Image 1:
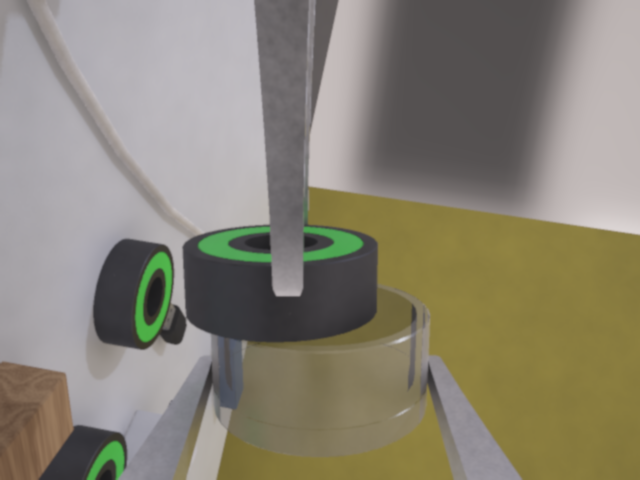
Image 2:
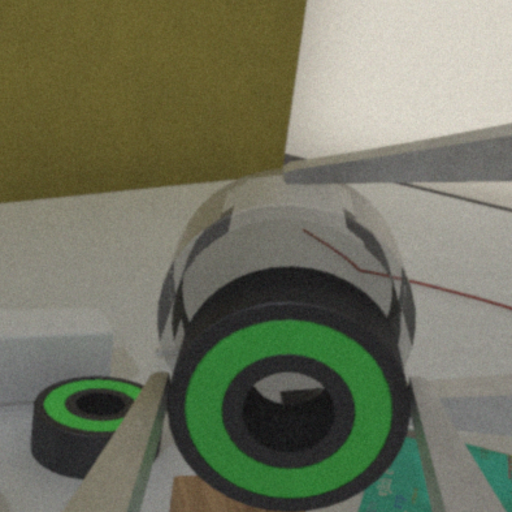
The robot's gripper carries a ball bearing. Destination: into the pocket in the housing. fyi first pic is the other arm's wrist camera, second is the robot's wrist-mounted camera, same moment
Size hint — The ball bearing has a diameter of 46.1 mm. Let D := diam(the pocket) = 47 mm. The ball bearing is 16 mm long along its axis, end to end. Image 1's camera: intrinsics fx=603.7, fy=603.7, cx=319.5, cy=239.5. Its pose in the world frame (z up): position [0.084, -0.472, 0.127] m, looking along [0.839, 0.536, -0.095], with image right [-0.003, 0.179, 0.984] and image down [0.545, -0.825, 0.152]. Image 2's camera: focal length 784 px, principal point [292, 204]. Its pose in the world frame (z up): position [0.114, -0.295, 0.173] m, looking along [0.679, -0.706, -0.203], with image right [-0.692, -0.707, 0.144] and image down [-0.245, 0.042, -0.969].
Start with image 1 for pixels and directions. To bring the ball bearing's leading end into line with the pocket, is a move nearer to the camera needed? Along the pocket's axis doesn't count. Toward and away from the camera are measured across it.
No
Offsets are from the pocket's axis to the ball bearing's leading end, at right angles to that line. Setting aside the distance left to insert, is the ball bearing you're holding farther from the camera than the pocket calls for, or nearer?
Nearer
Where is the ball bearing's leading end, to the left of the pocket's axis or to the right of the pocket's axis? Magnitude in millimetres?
Left, 9.2 mm
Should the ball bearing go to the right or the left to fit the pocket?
It should go to the right.
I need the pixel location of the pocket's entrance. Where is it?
[319, 308]
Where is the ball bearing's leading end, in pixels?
[282, 306]
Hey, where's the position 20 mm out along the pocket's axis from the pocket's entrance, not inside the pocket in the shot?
[319, 228]
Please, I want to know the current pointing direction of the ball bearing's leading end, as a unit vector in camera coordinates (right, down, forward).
[0.00, 0.98, 0.21]
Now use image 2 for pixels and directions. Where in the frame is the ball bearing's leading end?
[290, 368]
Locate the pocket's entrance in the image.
[286, 326]
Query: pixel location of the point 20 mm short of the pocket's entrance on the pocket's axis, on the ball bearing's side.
[284, 379]
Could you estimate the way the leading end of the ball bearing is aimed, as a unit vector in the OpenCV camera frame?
[0.02, -0.33, 0.94]
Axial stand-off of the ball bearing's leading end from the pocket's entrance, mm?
0.7 mm
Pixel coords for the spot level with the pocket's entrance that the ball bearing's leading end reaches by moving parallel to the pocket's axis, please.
[290, 366]
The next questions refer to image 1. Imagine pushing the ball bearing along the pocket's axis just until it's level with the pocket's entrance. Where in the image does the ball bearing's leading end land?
[282, 309]
